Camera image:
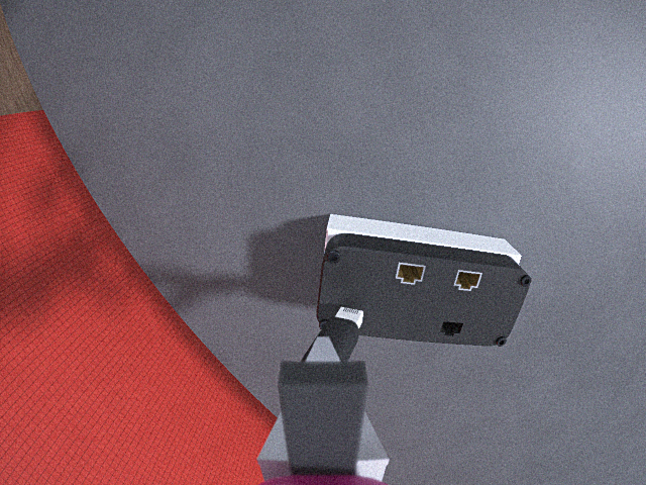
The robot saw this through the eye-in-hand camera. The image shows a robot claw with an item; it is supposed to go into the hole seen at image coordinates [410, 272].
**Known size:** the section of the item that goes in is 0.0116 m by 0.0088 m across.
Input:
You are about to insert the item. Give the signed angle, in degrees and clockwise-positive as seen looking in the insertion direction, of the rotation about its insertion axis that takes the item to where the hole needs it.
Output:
+5.9°
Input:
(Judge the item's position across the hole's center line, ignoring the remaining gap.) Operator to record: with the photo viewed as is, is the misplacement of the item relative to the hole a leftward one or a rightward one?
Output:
Leftward
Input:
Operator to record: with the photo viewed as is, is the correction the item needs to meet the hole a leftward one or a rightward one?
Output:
Rightward
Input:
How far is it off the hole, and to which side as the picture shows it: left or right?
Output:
32.3 mm to the left
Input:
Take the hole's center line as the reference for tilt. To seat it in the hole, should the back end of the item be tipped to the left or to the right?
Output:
right
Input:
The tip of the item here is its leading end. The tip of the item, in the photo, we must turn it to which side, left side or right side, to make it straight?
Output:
left
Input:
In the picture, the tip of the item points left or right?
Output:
right
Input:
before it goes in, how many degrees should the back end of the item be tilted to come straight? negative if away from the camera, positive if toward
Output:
-3.7°
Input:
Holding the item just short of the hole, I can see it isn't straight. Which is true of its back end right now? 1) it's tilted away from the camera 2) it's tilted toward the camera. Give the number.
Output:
2
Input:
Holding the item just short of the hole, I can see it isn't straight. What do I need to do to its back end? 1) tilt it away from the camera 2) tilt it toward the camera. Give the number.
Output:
1
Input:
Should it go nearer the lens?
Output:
Yes
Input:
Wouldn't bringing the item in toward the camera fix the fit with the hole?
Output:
Yes
